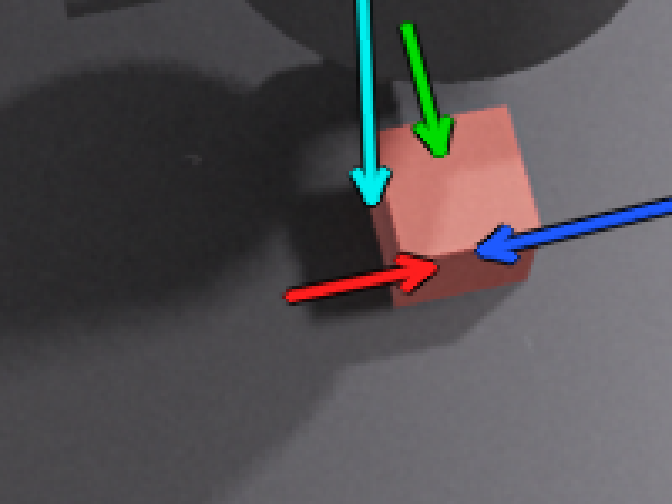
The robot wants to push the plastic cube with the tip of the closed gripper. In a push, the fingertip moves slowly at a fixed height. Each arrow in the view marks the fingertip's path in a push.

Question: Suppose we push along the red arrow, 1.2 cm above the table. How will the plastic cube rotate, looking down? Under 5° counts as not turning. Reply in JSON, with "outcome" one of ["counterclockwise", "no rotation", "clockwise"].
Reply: {"outcome": "counterclockwise"}
